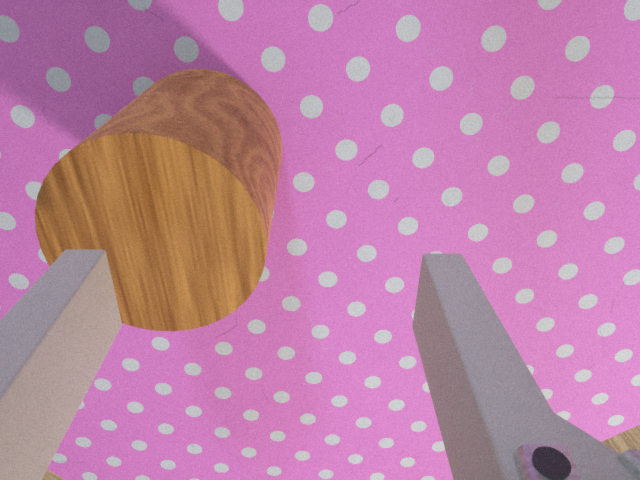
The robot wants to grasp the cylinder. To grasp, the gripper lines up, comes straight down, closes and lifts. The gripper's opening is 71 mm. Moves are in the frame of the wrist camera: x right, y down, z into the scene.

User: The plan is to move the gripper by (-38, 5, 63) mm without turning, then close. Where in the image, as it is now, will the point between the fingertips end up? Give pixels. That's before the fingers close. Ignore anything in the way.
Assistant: (181, 286)

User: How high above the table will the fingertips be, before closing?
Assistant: 52 mm

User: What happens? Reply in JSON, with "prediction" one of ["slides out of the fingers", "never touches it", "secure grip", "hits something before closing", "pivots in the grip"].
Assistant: {"prediction": "slides out of the fingers"}

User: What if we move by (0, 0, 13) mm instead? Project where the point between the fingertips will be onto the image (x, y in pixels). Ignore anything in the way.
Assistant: (272, 286)

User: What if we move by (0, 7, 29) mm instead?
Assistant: (277, 306)

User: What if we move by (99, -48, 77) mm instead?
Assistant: (543, 148)

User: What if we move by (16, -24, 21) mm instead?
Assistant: (333, 197)
